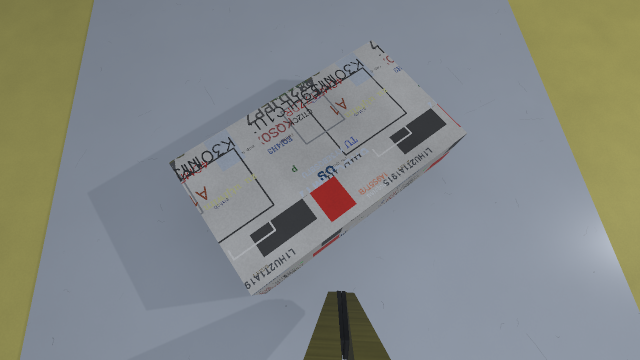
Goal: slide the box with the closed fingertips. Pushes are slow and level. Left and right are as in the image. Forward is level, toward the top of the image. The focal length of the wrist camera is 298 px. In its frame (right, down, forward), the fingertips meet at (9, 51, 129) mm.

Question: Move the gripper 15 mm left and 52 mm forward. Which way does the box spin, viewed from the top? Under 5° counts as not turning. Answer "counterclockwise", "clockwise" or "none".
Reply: clockwise
